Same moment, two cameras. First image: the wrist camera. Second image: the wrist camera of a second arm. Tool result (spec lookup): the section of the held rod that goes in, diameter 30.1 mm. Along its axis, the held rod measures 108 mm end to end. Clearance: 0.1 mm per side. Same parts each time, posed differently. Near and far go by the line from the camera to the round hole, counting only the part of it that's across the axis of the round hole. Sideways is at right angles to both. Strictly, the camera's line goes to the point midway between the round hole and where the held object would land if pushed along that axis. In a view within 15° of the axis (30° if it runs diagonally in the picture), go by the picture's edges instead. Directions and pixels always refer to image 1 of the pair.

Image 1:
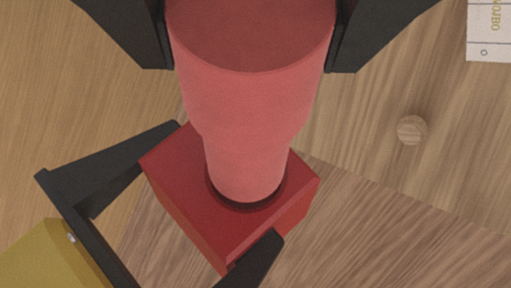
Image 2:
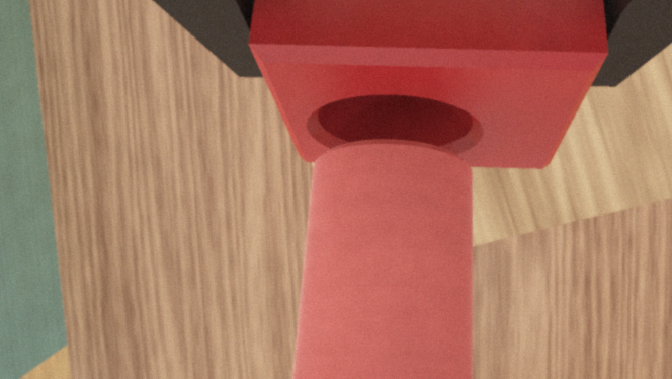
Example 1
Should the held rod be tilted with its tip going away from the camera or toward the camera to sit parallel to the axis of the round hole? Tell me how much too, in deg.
0°
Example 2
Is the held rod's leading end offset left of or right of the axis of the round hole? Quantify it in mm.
0.0 mm
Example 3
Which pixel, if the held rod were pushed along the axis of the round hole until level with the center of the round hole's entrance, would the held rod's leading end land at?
[246, 171]
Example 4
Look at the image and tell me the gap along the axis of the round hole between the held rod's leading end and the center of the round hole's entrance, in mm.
6.8

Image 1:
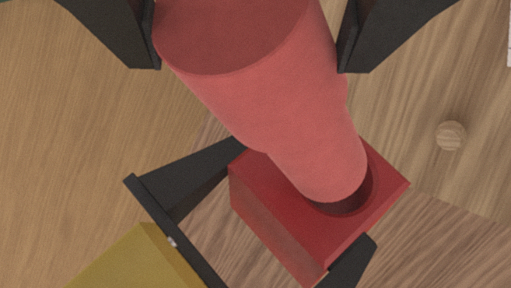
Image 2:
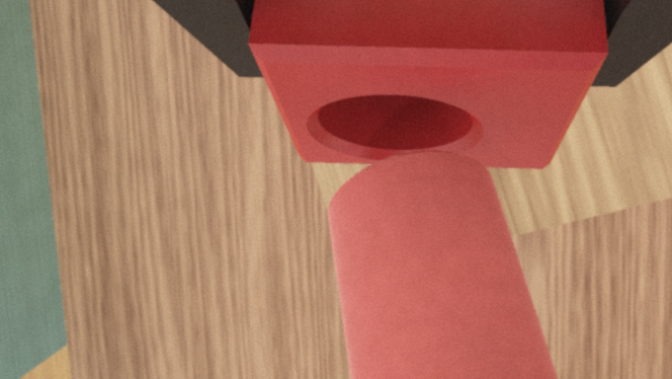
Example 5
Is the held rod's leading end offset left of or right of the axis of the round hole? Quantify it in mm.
4.9 mm left
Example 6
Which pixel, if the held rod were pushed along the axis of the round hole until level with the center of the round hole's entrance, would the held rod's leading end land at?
[323, 177]
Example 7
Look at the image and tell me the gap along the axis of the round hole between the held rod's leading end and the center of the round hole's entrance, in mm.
14.1

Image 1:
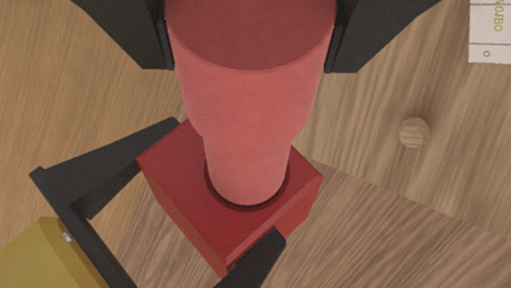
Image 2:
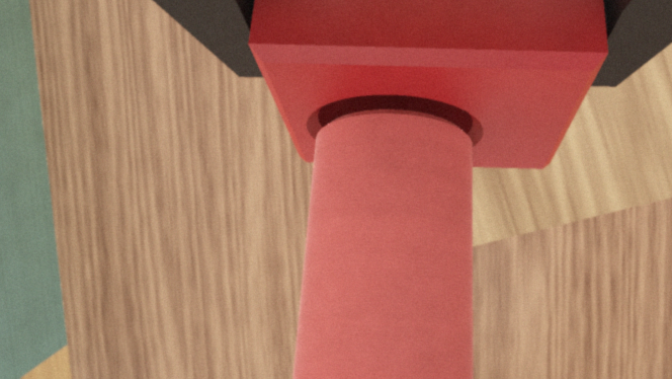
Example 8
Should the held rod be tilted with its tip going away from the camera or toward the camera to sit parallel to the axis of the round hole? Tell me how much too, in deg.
0°
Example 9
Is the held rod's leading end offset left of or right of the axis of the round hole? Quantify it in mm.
0.0 mm
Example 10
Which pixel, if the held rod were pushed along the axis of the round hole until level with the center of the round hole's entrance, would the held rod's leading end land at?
[246, 169]
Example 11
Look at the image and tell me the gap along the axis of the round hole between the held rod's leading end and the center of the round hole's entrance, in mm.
1.2

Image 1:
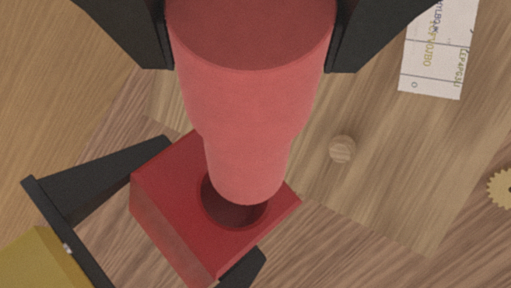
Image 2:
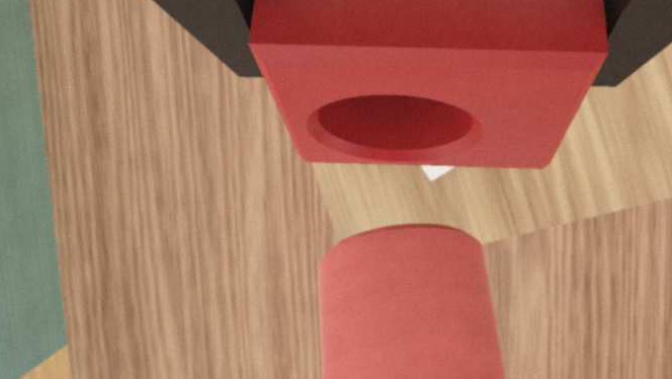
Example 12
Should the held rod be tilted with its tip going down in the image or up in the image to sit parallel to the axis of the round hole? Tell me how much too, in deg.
1° up
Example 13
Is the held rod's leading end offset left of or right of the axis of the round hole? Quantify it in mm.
0.0 mm
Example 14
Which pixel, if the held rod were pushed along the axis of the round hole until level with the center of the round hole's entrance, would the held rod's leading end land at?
[235, 185]
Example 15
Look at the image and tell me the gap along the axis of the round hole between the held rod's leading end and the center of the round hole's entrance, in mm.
23.2

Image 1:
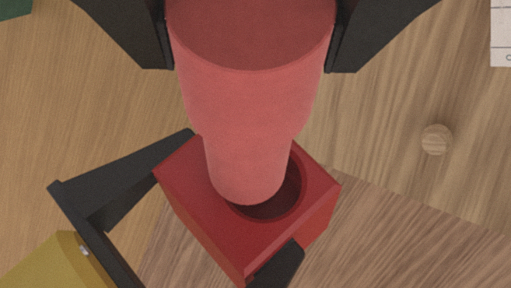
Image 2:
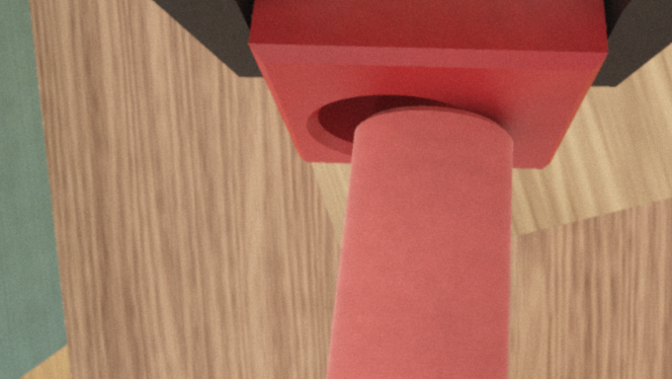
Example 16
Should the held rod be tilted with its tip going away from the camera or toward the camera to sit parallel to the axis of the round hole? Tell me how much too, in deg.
1° toward
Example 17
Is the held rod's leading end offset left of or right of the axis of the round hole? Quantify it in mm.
6.2 mm left
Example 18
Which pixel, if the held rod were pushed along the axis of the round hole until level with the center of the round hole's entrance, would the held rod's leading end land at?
[247, 169]
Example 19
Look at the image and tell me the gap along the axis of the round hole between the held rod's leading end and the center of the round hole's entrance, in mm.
1.0
